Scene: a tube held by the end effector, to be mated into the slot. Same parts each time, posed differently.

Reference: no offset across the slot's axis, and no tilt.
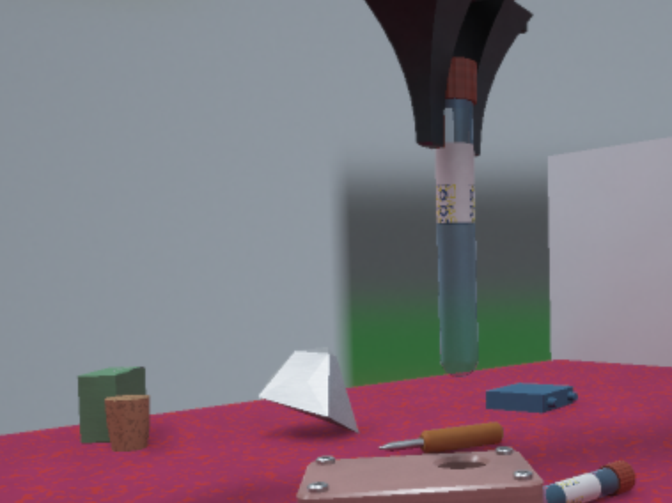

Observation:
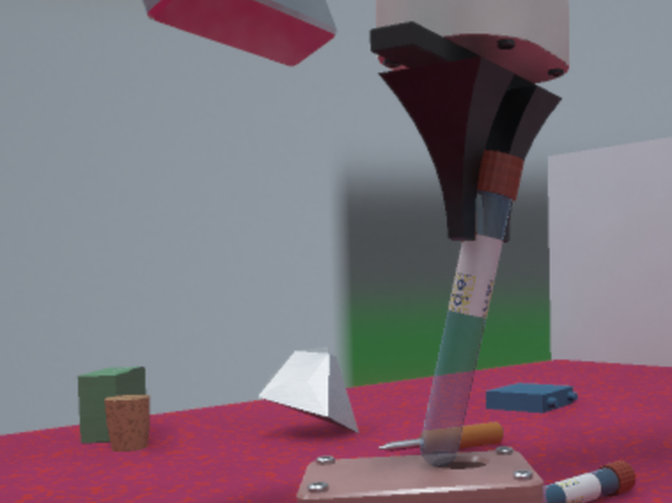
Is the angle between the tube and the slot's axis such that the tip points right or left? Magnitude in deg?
Left, 13°
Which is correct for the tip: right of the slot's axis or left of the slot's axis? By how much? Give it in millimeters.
Left, 8 mm

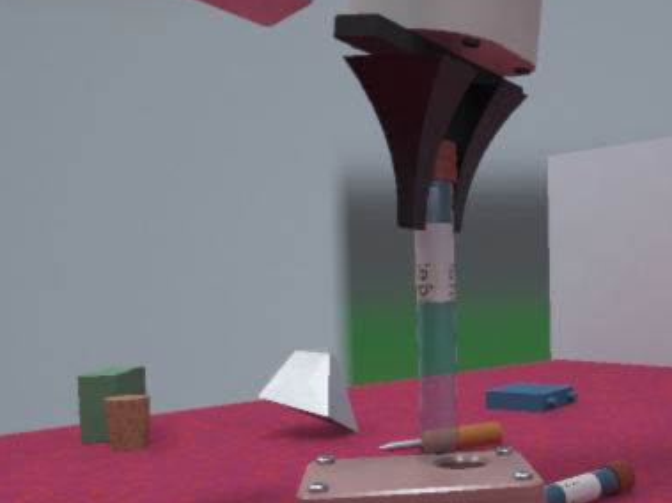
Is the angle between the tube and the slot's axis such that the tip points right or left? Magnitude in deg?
0°
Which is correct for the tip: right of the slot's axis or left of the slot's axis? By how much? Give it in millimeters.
Left, 6 mm

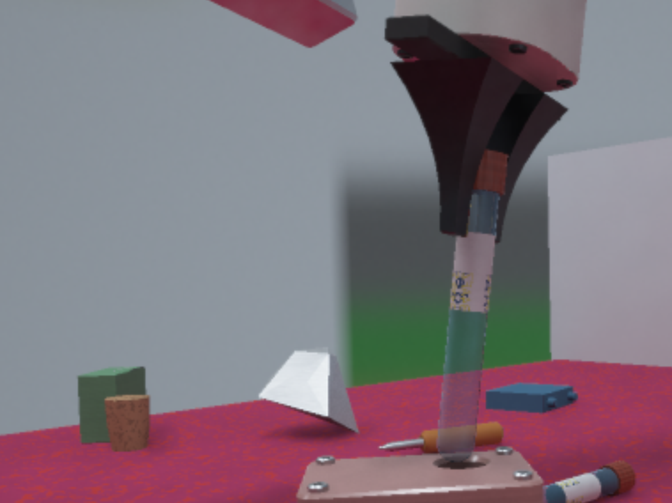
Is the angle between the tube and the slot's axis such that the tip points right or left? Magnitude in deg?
Left, 7°
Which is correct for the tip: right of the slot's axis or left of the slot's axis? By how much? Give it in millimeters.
Left, 2 mm

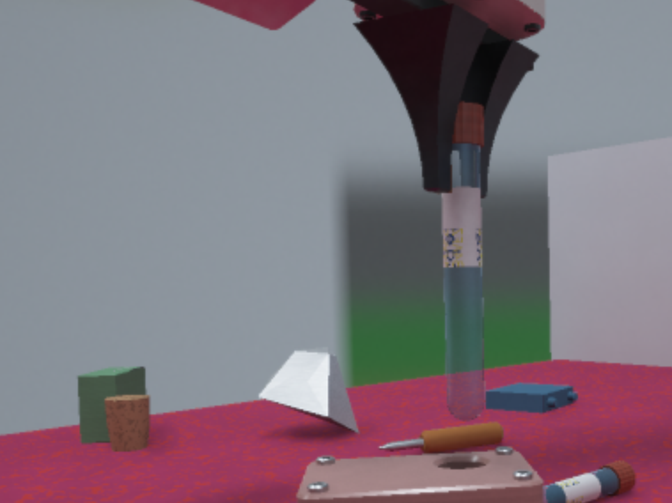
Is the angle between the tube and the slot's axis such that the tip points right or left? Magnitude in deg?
0°
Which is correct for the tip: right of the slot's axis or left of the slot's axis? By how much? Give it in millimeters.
Right, 2 mm

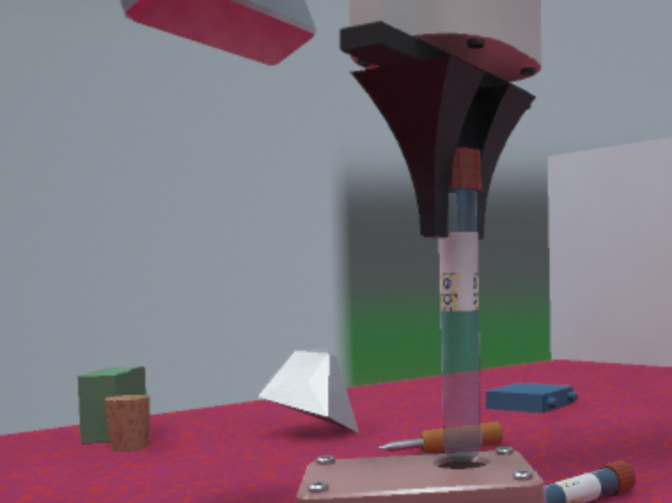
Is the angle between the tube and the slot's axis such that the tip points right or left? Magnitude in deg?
0°
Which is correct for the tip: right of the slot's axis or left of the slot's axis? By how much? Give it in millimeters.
0 mm

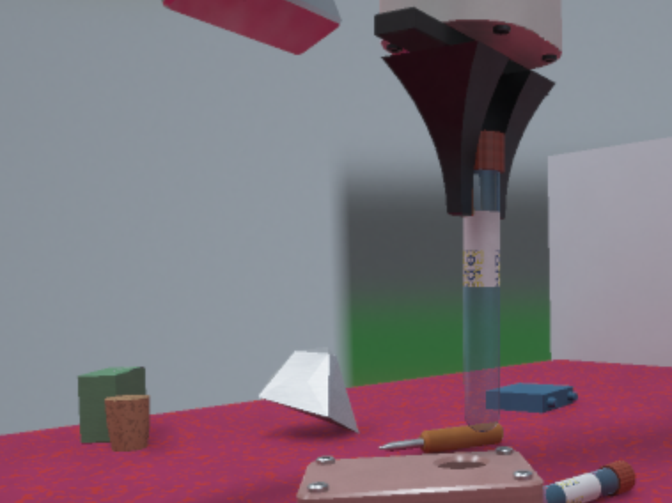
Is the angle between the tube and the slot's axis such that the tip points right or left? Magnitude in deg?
Left, 1°
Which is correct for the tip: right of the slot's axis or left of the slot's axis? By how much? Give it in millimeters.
Right, 7 mm
